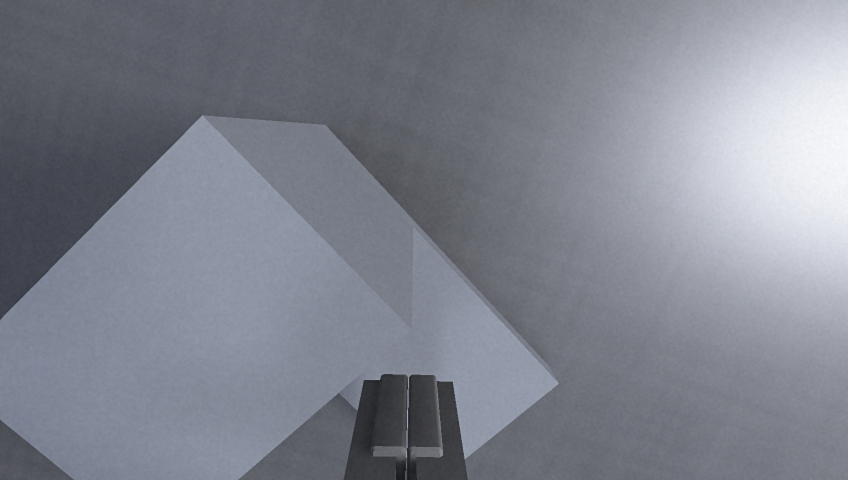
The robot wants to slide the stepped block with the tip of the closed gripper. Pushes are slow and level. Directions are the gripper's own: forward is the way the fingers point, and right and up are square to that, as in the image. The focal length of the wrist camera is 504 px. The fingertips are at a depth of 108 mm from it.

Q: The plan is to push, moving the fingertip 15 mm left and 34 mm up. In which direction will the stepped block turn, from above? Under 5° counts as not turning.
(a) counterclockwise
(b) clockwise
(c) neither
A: a

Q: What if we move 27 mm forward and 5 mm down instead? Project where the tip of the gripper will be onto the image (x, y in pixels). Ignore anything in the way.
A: (408, 385)
